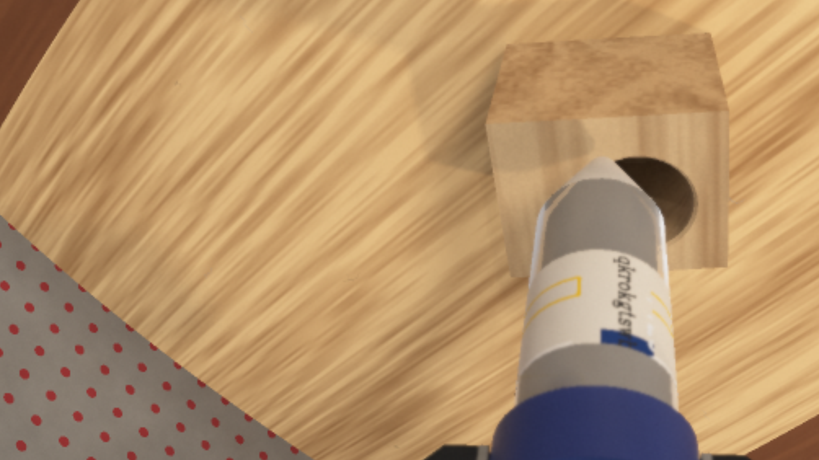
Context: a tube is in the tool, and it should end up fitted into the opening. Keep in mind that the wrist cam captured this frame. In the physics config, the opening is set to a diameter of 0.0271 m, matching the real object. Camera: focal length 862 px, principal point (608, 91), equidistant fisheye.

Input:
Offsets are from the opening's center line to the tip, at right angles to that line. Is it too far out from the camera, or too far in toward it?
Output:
Too far in toward the camera, 15.8 mm.

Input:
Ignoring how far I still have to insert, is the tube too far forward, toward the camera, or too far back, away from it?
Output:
It's too far forward.

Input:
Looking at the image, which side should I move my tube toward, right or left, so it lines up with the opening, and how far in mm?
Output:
Right, 8.1 mm

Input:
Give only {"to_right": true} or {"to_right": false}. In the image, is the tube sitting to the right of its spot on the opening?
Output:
{"to_right": false}

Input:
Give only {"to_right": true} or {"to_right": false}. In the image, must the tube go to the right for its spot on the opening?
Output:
{"to_right": true}
